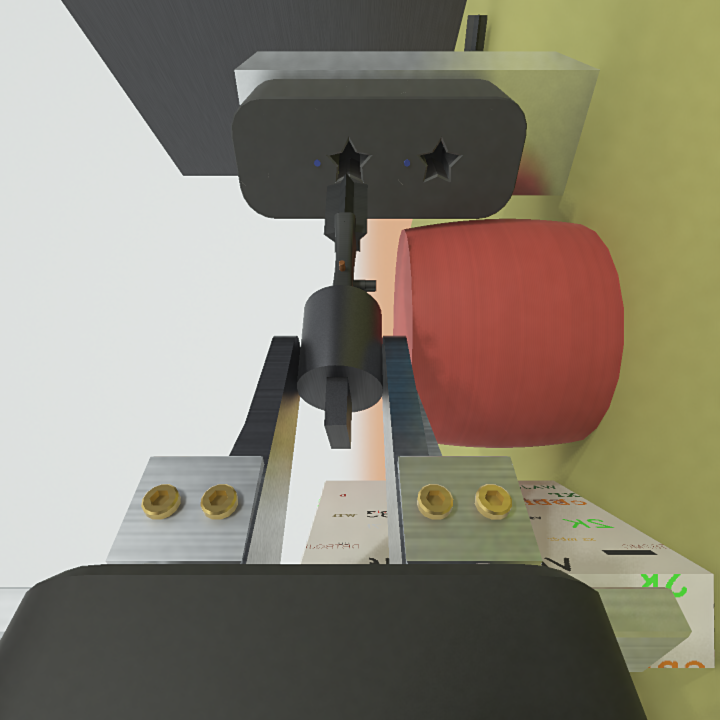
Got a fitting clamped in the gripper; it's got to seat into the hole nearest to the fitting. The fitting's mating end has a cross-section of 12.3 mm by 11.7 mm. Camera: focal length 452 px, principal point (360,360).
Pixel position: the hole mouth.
(349,162)
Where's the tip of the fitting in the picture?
(347,190)
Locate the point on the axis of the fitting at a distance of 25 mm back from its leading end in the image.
(345,249)
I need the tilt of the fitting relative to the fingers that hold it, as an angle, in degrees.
19 degrees
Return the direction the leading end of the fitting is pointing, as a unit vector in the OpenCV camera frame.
[0.01, -0.86, 0.51]
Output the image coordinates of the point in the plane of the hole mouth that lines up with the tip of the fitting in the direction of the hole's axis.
(348,175)
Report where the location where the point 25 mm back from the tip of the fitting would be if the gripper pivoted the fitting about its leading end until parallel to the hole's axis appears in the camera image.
(346,224)
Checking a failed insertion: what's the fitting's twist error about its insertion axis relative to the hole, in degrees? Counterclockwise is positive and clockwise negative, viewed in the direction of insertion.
3°
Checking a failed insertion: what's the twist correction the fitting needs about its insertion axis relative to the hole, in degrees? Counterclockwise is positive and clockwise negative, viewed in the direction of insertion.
-3°
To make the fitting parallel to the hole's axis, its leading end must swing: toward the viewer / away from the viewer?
Away
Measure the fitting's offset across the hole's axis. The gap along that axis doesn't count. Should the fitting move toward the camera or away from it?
toward
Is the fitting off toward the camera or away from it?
away
